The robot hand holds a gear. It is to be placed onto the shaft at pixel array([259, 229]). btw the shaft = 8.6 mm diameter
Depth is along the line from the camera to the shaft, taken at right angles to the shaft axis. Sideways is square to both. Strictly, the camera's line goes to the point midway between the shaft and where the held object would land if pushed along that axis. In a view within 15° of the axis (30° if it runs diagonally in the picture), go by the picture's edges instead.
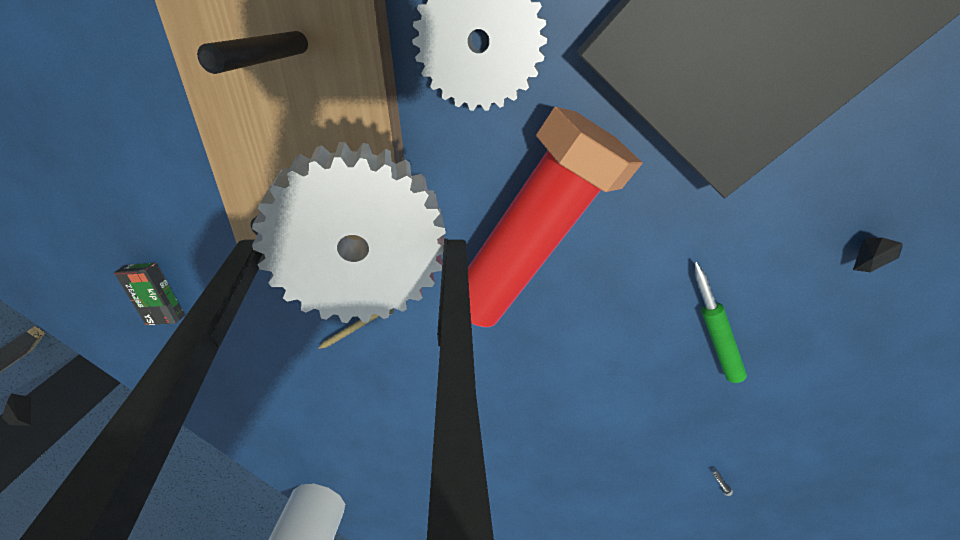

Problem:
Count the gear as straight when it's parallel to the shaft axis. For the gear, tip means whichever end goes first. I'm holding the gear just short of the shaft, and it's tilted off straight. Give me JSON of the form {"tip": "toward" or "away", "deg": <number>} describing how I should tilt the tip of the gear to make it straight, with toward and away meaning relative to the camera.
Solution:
{"tip": "toward", "deg": 11}
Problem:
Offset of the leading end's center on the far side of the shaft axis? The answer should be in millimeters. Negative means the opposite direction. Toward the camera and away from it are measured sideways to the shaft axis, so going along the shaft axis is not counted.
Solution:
-39.2
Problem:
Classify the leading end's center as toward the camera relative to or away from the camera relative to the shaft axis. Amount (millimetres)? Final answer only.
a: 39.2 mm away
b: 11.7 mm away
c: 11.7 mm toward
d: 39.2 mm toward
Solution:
d
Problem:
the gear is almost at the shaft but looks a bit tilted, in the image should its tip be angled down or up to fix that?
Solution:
its tip should be angled down.
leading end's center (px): (356, 227)
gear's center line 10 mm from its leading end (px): (353, 242)
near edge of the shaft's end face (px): (263, 225)
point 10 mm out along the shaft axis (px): (244, 242)
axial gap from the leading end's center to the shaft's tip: 14.5 mm
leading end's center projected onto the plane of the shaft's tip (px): (370, 209)
